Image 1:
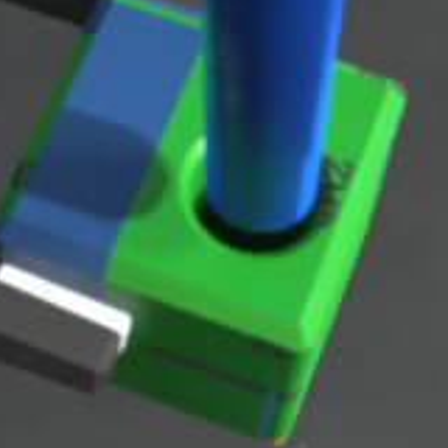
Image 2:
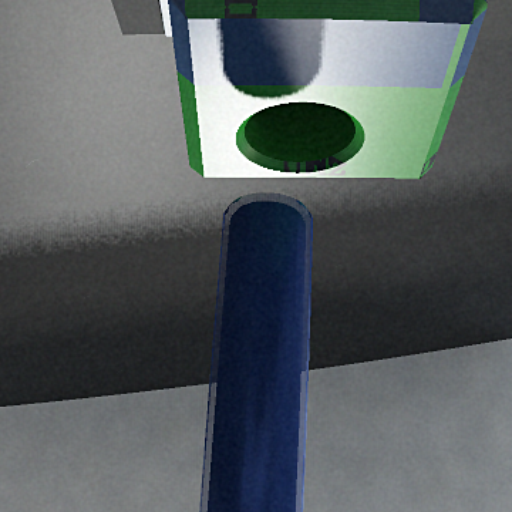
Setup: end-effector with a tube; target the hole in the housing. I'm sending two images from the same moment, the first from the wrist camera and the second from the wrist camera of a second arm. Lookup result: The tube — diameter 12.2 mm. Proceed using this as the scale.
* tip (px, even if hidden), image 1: (260, 184)
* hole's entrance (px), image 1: (256, 188)
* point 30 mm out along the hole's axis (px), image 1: (274, 61)
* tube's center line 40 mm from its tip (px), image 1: (271, 5)
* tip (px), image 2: (268, 213)
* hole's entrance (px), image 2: (300, 139)
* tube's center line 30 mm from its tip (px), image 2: (256, 430)
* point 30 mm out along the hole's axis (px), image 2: (305, 343)
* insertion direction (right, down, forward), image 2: [0.00, -0.90, 0.44]
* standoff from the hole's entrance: 11.0 mm
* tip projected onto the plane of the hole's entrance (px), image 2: (268, 145)
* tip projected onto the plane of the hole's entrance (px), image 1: (255, 224)
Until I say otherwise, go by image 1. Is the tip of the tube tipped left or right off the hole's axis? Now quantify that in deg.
right, 2°
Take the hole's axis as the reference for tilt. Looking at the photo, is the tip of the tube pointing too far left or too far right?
It's pointing too far right.
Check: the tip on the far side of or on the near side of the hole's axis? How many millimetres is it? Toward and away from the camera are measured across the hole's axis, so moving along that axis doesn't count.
near side, 4.7 mm
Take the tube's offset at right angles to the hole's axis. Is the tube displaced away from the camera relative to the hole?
No
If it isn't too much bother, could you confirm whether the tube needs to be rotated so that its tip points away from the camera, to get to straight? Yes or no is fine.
No
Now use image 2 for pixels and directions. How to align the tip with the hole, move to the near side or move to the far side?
near side
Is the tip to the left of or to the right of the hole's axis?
left
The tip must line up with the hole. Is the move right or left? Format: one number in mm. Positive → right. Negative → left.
4.6
